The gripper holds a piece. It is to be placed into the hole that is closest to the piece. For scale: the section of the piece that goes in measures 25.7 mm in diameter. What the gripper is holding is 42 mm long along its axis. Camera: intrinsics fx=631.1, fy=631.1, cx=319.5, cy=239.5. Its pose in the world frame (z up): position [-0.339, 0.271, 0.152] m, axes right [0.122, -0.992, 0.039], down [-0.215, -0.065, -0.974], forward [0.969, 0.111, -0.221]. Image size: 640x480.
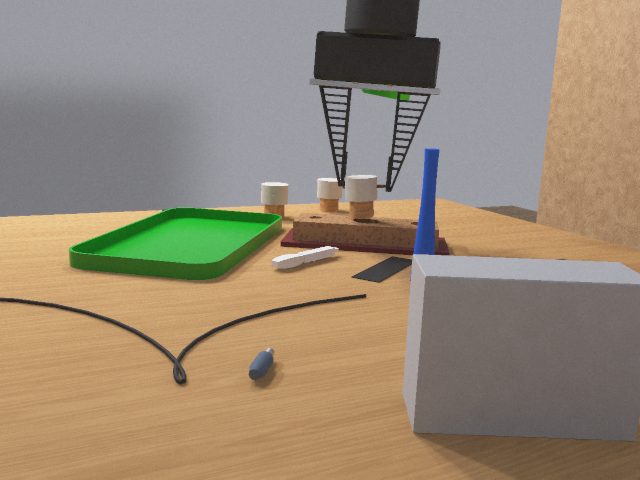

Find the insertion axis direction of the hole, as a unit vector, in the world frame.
[0.00, 0.00, -1.00]
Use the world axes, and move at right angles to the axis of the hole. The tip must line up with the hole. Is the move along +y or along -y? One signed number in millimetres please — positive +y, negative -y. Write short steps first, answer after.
Move right ≈ 6.3 mm, along [0.04, -1.00, 0.00]
Move to the far side ≈ -1.8 mm, along [1.00, 0.04, 0.00]
y: 6.3 × -1.0 + -1.8 × 0.04 = -6.4 mm
Answer: -6.4
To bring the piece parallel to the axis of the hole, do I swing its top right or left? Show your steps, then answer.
Tip at (361, 216)
30 mm back along its center line: (361, 188)
If it were straight, that would be at (363, 188)
The difference has a component of 2.3 px left
At about 0.95 px/mm, that's 2.3 / 0.95 = 2.4 mm
Its top leans asin(2.4 / 30) = 5° that way, so its tip points right
Answer: Right
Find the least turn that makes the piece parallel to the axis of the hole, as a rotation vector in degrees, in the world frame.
[5, 0, 0]
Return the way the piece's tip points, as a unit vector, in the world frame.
[0.00, -0.08, -1.00]
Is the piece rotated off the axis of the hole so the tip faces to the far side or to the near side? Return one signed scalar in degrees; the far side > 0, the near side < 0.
0
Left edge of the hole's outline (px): (354, 219)
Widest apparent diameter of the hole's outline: 27 px
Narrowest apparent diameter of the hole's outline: 5 px
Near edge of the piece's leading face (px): (361, 218)
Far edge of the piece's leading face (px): (361, 214)
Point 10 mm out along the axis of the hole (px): (368, 211)
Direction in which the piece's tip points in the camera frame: [0.04, 0.98, 0.21]
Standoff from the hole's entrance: 3.5 mm
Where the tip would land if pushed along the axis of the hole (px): (361, 220)
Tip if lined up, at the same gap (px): (367, 217)
